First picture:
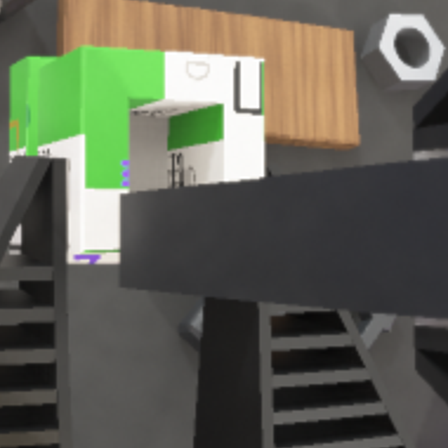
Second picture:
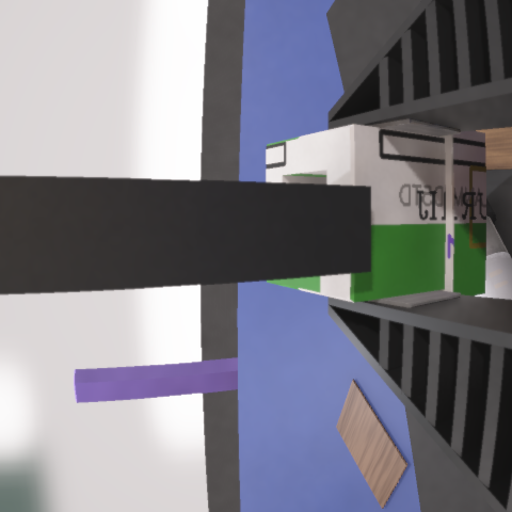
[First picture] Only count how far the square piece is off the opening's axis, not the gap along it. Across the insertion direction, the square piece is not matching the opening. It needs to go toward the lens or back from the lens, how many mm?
Back from the lens, 3.0 mm.

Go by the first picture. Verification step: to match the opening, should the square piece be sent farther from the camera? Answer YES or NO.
YES

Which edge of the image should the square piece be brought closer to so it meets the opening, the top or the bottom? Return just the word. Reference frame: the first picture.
top
